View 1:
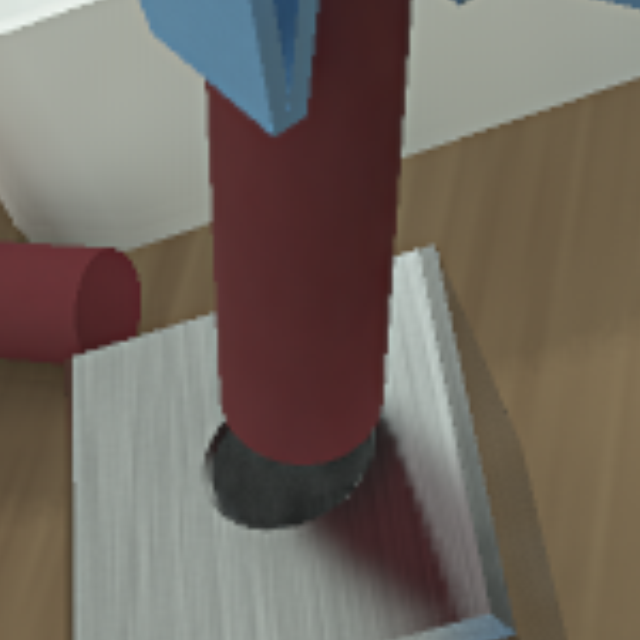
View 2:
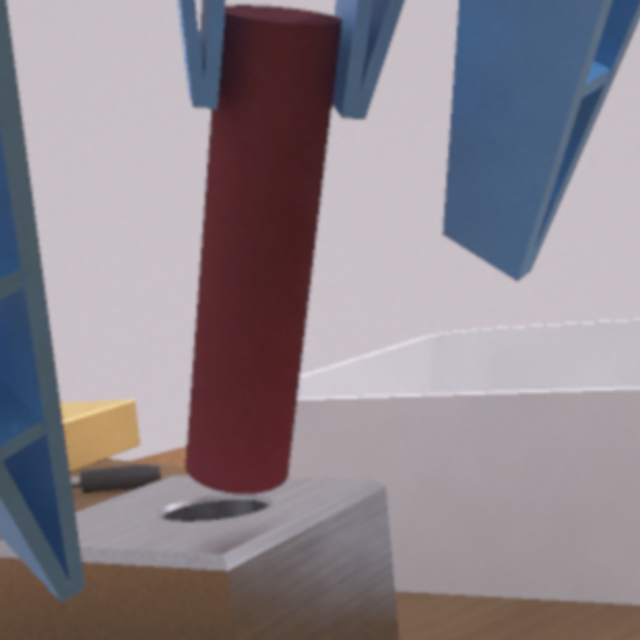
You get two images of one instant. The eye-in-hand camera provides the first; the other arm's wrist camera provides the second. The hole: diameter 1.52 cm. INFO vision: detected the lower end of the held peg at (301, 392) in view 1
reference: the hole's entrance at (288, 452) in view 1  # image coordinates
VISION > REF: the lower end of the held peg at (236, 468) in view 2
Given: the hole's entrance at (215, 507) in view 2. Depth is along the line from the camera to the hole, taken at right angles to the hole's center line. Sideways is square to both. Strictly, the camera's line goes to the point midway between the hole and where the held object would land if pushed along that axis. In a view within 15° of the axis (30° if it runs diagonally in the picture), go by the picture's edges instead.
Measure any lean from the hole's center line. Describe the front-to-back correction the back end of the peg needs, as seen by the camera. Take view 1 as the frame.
Leaning away from the camera
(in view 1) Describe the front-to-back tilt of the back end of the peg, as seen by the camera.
Leaning toward the camera
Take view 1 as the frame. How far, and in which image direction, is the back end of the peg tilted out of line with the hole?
15° to the right
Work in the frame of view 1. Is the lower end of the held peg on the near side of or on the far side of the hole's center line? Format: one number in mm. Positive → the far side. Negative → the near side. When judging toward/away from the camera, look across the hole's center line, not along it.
0.7
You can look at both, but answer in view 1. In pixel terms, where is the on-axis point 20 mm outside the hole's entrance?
(209, 309)
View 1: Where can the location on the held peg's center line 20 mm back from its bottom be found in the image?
(303, 258)
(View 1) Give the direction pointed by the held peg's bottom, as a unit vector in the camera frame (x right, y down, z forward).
[0.01, 0.66, 0.75]
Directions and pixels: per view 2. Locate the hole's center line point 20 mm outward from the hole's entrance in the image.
(199, 365)
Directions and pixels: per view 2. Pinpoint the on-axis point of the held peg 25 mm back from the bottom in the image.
(253, 299)
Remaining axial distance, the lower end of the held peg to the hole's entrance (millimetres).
5.2 mm
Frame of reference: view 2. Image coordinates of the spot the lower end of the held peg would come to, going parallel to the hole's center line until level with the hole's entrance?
(240, 505)
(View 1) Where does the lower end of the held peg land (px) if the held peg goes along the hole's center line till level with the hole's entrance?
(320, 427)
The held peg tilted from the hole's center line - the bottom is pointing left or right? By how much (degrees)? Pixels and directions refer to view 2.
10° left
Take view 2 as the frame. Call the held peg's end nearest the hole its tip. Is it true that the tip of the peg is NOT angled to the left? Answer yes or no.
no
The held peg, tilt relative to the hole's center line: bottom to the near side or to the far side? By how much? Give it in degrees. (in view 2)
18° to the far side
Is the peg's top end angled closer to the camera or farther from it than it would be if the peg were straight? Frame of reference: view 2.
It's angled closer to the camera.
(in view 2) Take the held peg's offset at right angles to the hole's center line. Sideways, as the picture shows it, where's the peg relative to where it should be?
Too far right
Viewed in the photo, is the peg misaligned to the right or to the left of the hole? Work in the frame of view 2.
Right
